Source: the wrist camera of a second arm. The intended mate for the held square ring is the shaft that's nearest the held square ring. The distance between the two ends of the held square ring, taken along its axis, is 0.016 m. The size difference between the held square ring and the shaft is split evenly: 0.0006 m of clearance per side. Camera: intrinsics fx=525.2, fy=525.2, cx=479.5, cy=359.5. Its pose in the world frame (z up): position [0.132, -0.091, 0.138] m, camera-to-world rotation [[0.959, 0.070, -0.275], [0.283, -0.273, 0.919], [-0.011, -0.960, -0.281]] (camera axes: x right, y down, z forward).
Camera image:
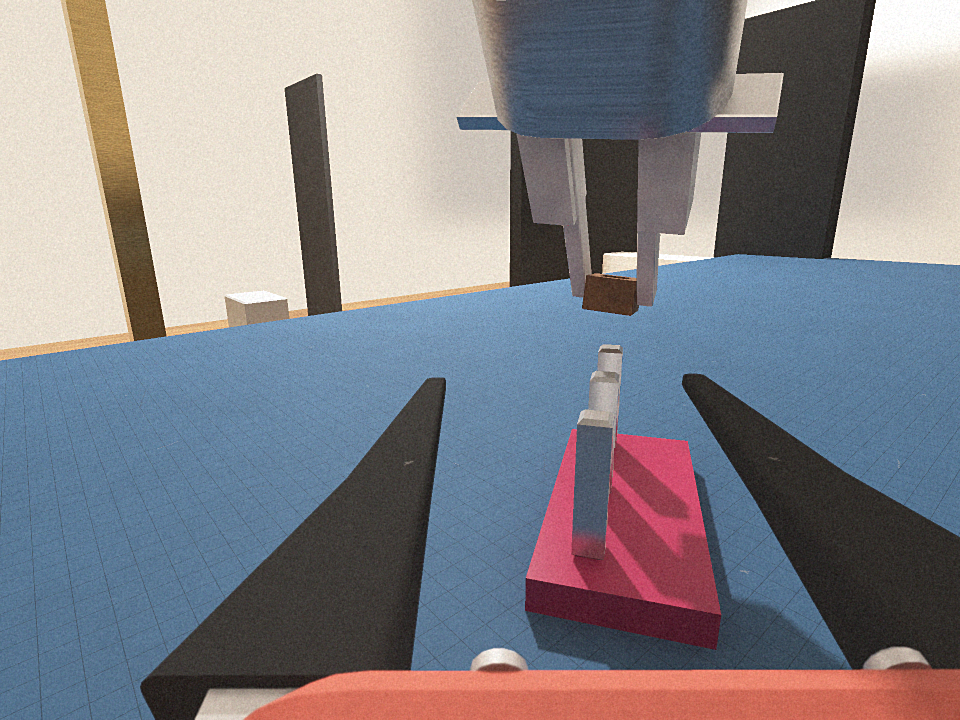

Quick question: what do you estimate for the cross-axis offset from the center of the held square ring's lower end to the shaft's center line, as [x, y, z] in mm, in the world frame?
[1.2, 5.0, 0.0]
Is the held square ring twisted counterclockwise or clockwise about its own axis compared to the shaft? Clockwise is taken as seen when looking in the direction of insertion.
clockwise
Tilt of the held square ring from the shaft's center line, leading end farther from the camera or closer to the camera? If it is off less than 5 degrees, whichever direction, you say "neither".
neither
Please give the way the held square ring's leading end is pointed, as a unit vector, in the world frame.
[-0.08, -0.07, -0.99]
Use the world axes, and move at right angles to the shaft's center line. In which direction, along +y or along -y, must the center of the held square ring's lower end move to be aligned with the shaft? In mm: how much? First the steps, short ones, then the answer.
Move right ≈ 1.4 mm, along [1.00, 0.04, 0.00]
Move farther from the camera ≈ 5.0 mm, along [-0.04, 1.00, 0.00]
y: 1.4 × 0.04 + 5.0 × 1.0 = 5.1 mm
Final answer: +y, 5.1 mm
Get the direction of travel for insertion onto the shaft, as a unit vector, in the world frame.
[0.00, 0.00, -1.00]
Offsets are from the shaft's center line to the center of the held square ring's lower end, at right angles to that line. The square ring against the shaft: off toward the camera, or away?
toward the camera
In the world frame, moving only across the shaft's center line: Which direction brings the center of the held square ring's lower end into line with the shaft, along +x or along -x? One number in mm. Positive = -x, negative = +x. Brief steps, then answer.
Move right ≈ 1.4 mm, along [1.00, 0.04, 0.00]
Move farther from the camera ≈ 5.0 mm, along [-0.04, 1.00, 0.00]
x: 1.4 × 1.0 + 5.0 × -0.04 = 1.2 mm
Final answer: -1.2
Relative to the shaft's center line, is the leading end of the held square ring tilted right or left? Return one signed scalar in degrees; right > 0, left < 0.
-5
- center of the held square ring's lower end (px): [610, 309]
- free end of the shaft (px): [611, 346]
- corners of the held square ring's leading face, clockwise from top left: [581, 308], [592, 304], [638, 310], [631, 316]
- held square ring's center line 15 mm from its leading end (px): [615, 279]
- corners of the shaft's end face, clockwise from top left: [603, 344], [619, 345], [619, 349], [602, 348]
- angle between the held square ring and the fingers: 44 degrees
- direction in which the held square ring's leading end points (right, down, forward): [-0.09, 0.97, 0.24]
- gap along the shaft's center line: 19.9 mm
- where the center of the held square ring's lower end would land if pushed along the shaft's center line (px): [608, 349]
